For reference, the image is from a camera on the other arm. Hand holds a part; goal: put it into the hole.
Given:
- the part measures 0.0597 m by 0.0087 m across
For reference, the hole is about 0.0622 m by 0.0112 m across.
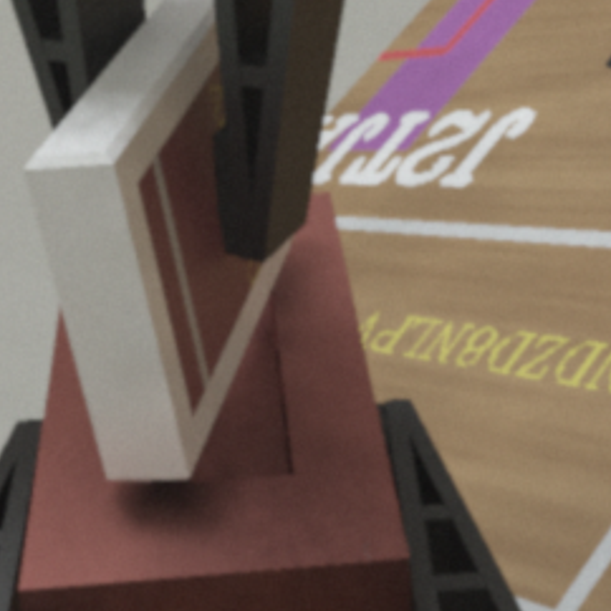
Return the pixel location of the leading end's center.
(222, 329)
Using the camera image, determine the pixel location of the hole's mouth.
(230, 329)
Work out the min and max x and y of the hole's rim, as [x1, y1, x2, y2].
[182, 216, 294, 483]
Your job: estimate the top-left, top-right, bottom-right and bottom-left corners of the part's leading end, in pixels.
(251, 217), (301, 214), (185, 479), (120, 481)
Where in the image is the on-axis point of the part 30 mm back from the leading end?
(170, 92)
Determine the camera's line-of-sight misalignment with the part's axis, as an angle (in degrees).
61 deg
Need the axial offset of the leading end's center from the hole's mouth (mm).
2.6 mm
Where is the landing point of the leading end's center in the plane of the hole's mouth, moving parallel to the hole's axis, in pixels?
(224, 349)
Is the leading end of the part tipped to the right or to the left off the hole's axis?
Right
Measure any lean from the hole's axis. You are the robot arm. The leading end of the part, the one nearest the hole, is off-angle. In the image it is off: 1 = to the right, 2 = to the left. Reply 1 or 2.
1
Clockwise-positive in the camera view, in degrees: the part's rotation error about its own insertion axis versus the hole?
16°
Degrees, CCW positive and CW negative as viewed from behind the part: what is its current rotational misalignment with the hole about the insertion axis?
-16°
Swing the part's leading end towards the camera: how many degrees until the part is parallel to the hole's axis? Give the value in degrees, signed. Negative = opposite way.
0
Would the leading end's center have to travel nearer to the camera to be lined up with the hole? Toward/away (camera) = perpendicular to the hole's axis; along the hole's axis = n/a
No
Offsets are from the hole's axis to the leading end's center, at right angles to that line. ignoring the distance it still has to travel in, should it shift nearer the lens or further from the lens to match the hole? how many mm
further from the lens, 4.6 mm
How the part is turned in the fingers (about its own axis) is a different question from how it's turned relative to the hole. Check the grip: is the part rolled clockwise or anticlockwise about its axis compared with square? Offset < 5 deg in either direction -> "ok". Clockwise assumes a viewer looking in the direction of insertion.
Anticlockwise
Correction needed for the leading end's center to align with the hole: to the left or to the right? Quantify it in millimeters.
Right, 0.8 mm
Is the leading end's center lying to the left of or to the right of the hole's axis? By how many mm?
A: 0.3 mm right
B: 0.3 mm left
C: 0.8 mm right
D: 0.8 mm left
D
